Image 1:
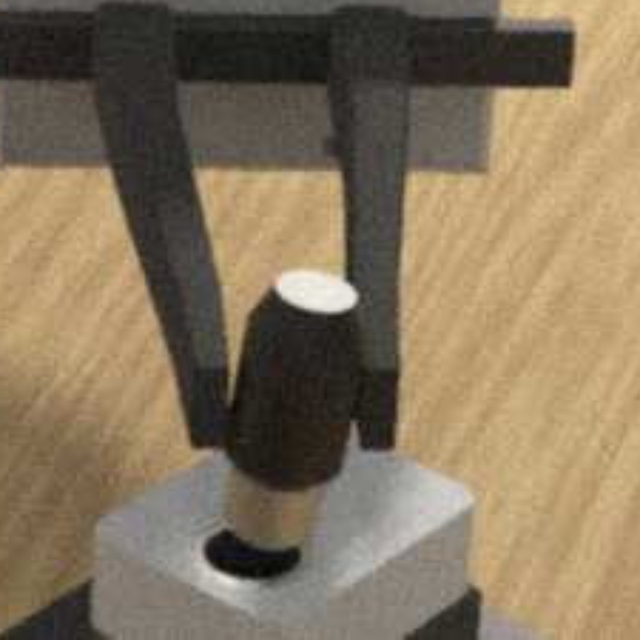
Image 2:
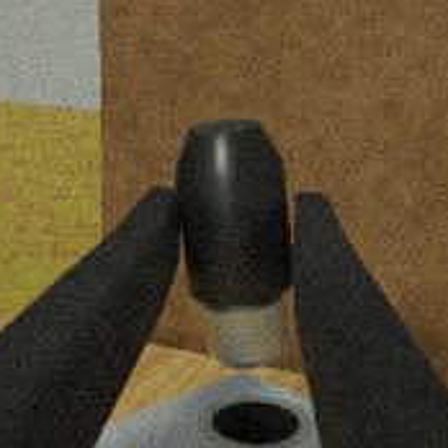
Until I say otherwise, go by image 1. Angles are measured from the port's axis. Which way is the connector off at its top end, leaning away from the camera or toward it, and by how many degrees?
Away from the camera, 2°
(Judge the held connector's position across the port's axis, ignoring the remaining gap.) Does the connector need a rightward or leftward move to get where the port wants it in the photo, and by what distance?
Leftward, 2.2 mm
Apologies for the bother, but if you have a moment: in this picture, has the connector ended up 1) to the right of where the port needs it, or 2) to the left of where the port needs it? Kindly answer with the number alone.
1
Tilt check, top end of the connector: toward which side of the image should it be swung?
Left
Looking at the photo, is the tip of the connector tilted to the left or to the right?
To the left.
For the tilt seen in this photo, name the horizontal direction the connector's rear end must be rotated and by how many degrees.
Left, 7°
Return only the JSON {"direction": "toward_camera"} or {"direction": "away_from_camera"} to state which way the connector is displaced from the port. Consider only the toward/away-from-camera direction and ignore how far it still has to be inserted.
{"direction": "toward_camera"}
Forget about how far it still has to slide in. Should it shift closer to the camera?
No
